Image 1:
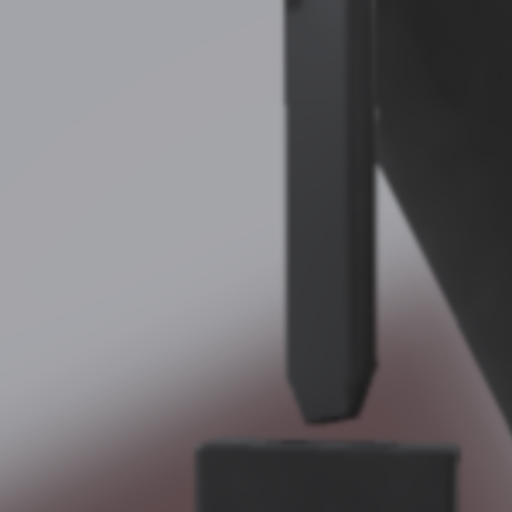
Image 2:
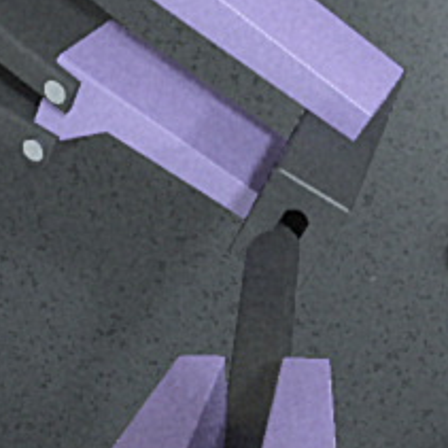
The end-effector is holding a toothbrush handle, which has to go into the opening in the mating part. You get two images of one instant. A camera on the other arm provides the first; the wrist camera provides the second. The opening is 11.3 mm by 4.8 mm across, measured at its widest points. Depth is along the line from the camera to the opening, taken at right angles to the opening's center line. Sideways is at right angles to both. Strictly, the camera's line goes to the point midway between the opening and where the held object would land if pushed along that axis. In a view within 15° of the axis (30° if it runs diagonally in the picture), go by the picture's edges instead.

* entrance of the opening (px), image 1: (332, 442)
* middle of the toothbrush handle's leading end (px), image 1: (331, 420)
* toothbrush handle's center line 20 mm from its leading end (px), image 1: (330, 182)
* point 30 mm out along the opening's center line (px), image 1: (335, 71)
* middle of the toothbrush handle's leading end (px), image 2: (274, 234)
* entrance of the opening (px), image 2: (287, 233)
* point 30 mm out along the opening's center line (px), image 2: (238, 336)
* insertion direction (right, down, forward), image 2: [0.21, -0.65, 0.73]
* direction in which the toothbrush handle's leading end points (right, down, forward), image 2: [0.02, -0.72, 0.69]
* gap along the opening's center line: 1.9 mm
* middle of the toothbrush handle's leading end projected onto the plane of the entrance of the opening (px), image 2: (277, 228)
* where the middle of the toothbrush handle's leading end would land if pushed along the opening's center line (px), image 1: (331, 443)
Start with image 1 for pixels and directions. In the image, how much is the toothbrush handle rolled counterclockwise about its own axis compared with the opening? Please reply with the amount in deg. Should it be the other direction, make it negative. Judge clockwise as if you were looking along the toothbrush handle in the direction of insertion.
-42
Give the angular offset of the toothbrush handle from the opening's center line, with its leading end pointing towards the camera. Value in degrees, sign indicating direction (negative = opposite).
+12
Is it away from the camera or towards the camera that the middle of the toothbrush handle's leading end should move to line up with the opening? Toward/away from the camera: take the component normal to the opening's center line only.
away
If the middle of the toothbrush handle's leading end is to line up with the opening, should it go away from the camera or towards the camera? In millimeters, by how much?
1.9 mm away
